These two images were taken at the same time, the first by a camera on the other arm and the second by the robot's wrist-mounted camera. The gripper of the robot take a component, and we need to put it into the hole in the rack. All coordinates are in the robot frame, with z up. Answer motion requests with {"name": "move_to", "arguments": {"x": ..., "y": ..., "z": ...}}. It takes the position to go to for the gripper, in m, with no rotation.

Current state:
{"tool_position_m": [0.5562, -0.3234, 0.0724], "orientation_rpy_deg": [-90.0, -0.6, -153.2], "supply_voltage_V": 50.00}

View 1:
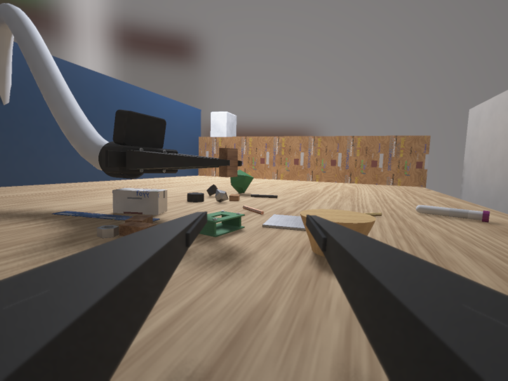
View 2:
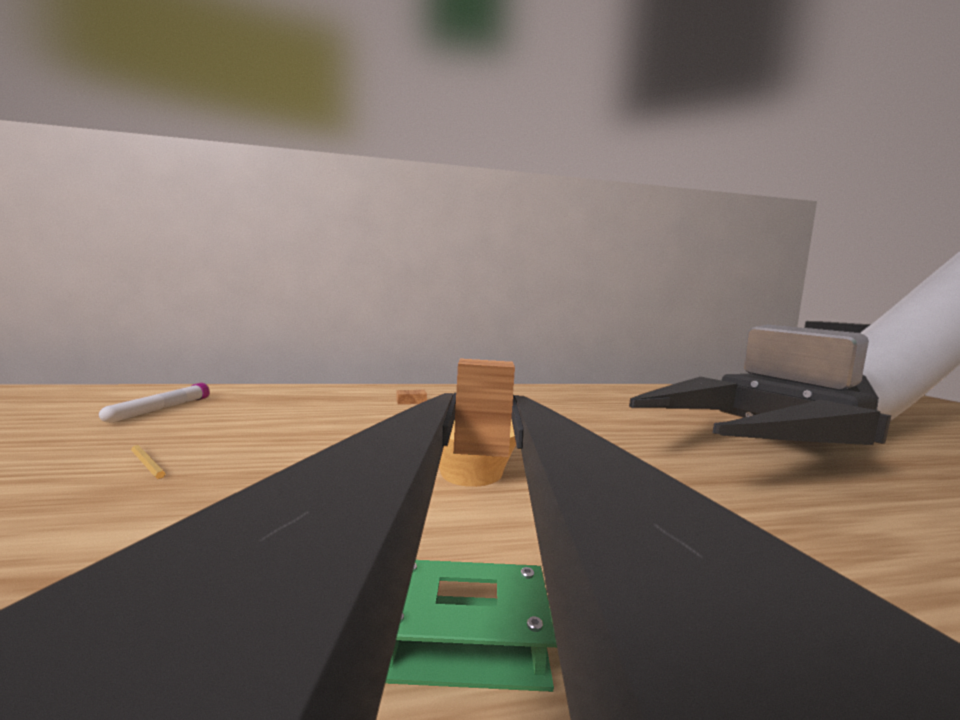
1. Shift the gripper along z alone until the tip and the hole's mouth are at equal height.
{"name": "move_to", "arguments": {"x": 0.5562, "y": -0.3234, "z": 0.0297}}
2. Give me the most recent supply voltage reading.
50.00 V
